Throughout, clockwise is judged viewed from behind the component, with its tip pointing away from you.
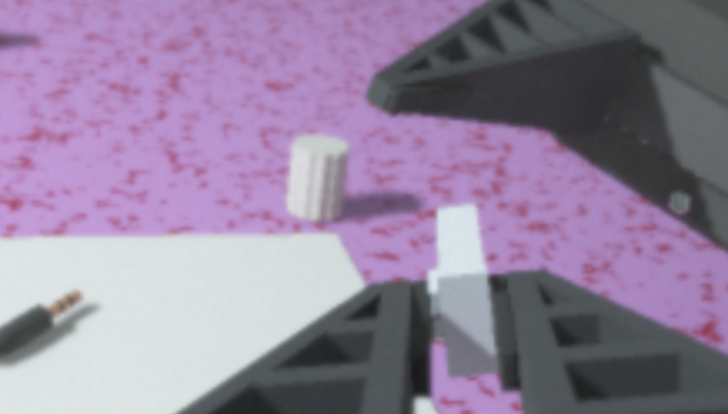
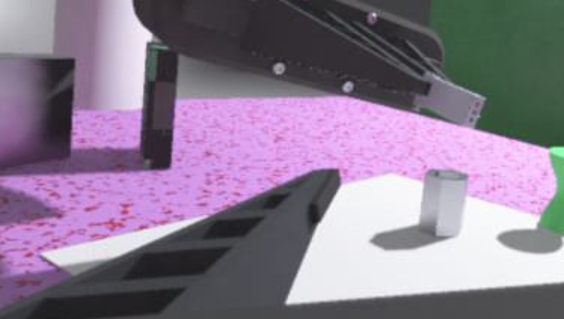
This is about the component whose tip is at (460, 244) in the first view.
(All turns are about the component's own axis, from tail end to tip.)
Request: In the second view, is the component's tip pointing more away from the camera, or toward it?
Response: toward
